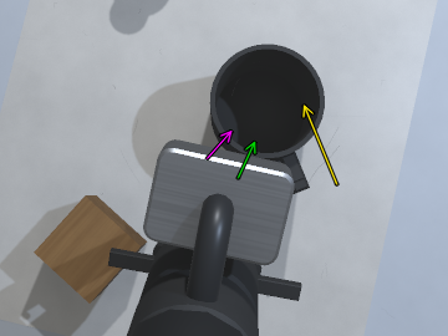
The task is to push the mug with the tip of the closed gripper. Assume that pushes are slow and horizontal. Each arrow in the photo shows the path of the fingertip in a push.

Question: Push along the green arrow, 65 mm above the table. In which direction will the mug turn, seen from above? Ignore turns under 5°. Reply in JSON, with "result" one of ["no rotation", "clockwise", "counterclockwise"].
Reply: {"result": "no rotation"}

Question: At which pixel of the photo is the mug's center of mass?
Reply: (265, 117)

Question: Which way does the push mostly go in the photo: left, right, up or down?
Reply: up

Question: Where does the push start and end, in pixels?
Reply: From (238, 178) to (254, 142)
